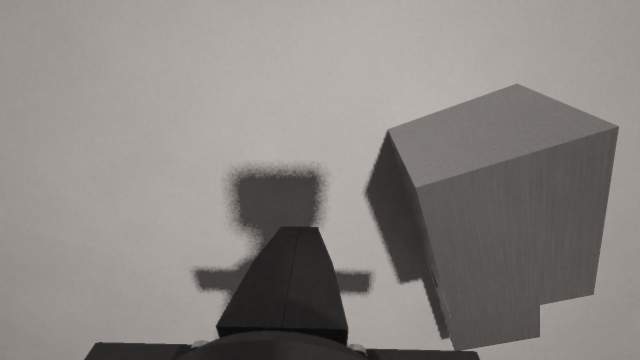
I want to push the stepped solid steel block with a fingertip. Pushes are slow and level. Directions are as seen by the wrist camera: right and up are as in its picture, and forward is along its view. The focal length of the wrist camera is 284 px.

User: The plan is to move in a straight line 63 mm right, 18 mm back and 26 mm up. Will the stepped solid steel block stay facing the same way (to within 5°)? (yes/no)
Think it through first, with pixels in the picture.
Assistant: The push goes from [300, 238] to [479, 172].
In the picture, it goes mostly right.
The center of mass is at [483, 237]. Projected to the push's height, it's at [489, 246].
The push's line passes above the center of mass.
Pushing right, above the center of mass, turns it clockwise.
Answer: no
